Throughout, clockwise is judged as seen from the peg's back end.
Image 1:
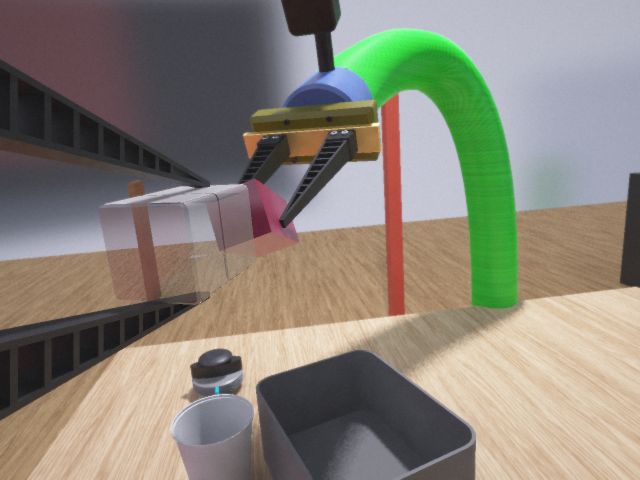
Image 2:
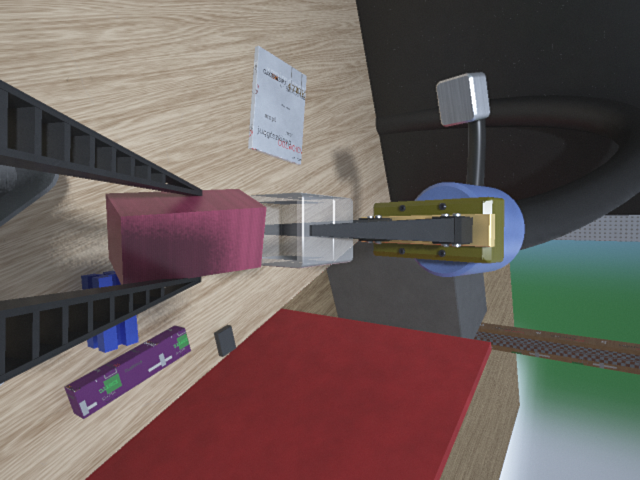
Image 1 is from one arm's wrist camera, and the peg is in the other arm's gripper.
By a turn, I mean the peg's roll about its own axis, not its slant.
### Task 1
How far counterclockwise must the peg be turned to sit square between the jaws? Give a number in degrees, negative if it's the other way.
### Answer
21

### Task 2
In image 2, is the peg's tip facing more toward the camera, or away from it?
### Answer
Away
